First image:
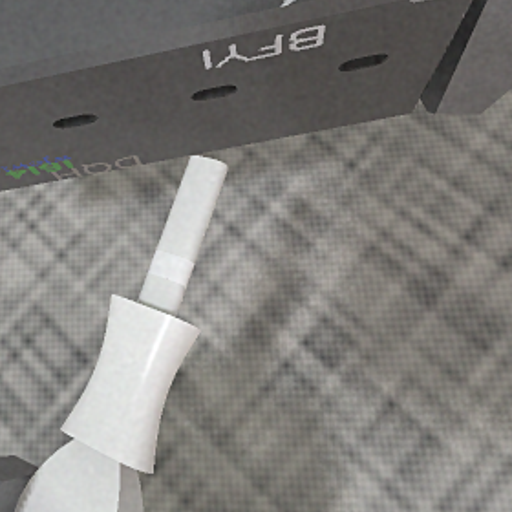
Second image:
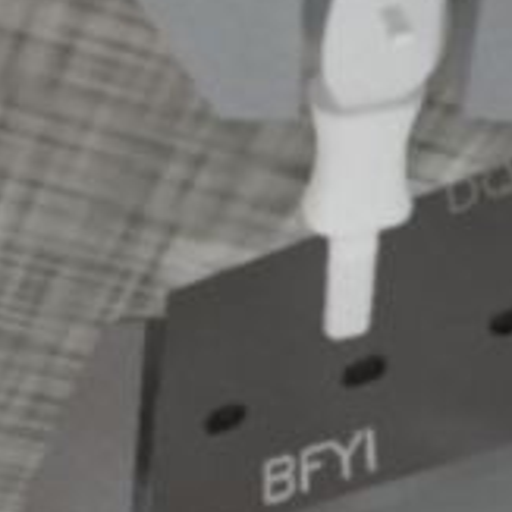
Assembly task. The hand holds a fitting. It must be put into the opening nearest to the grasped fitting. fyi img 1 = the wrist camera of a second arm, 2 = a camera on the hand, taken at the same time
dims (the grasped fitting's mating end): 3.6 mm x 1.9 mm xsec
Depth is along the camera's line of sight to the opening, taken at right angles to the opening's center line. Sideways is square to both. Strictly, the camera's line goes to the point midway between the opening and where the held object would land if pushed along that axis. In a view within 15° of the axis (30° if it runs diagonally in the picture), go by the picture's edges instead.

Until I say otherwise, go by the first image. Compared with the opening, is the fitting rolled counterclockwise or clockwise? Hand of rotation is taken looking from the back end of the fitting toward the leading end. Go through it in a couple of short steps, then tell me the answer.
Across its leading end, its midline runs from (191, 157) to (227, 165)
Matched to the opening, that would run from (190, 155) to (228, 167)
So it's rolled about 15° counterclockwise
Answer: Counterclockwise

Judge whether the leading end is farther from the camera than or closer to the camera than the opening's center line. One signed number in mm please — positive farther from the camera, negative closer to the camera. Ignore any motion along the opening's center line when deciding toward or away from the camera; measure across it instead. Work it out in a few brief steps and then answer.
The first image: leading end at (209, 161), opening at (214, 93)
The second image: leading end at (346, 326), opening at (363, 370)
Let g be the gap along the axis, d the offset away from the first image's camera, and s the offset to the right in the first image
s ≈ -1.7 mm
In the first image it looks 5.9 mm out along the axis: 0.93 g + 0.37 d = 5.9
In the second image it looks 1.1 mm across the axis (right is positive): 0.46 d - 0.89 s = 1.1
Solving: g = 6.7 mm, d = -0.9 mm
Answer: -0.9

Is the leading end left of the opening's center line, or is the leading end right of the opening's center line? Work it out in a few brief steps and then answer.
Leading end at (209, 161), opening at (214, 93)
Gap along the axis ≈ 6.7 mm
Pushed straight in, it lands at (195, 93)
Its miss has a component of 18.6 px left
Scale that way ≈ 10.78 px/mm
Offset = 18.6 / 10.78 = 1.7 mm
Answer: Left

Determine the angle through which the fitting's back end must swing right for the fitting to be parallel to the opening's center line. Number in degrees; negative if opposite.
30
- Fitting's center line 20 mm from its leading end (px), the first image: (130, 381)
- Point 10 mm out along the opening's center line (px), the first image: (236, 195)
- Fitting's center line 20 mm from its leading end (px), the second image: (361, 147)
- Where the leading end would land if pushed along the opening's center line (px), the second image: (382, 372)

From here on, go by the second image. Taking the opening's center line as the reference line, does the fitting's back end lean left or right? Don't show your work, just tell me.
Right
